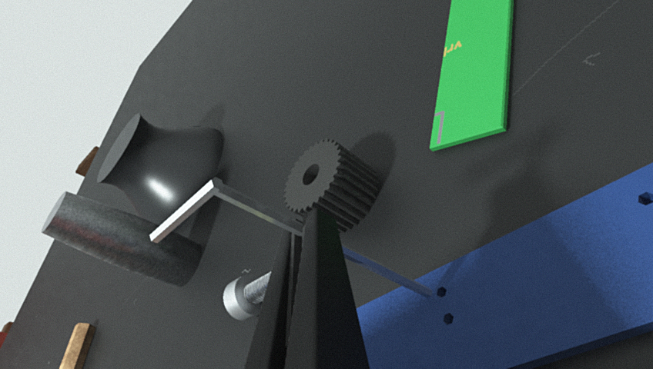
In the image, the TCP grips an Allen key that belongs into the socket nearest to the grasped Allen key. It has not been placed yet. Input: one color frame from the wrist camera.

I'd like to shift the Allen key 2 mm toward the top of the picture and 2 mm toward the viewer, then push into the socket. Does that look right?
No. Twist the Allen key 4 degrees anticlockwise, as seen from its rear end. Then make that move, and slide it straight in.
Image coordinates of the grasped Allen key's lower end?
(428,293)
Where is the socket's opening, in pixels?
(441,292)
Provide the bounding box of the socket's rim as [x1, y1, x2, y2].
[436, 286, 446, 297]
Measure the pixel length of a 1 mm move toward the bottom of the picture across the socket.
3.3
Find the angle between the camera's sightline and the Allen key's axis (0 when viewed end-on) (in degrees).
40 degrees
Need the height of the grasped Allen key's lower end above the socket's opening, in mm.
3 mm
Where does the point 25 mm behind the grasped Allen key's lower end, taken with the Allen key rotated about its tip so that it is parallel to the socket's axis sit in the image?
(375,264)
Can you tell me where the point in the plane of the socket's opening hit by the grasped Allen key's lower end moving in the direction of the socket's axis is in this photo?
(434,296)
